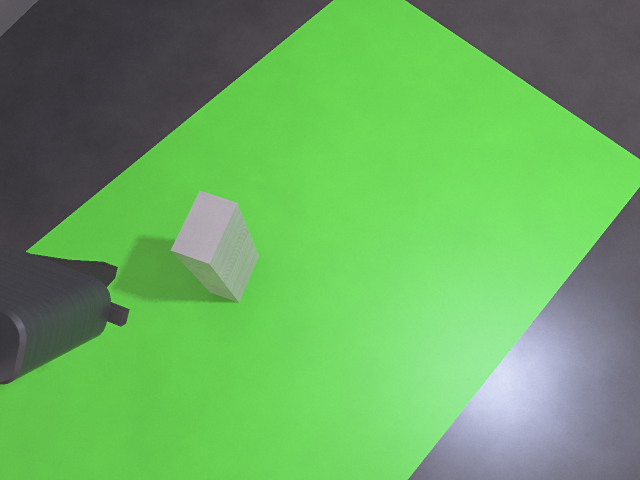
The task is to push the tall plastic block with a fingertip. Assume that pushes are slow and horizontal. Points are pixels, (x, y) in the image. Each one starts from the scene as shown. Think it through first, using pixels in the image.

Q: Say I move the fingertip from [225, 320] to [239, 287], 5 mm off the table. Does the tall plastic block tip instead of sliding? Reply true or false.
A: Center of mass: [222, 253]
The push is 5 mm up, and the edge of the base is 25 mm past the center of mass.
Tipping takes table friction over about 5.0, and most tables have less.
Answer: false

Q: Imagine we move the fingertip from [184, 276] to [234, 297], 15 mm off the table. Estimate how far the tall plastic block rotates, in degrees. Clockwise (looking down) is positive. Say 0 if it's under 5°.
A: Center of mass: [222, 253]
Looking along the push, its line passes 22 mm right of the center of mass.
Pushing on the right turns it counterclockwise.
Answer: -51
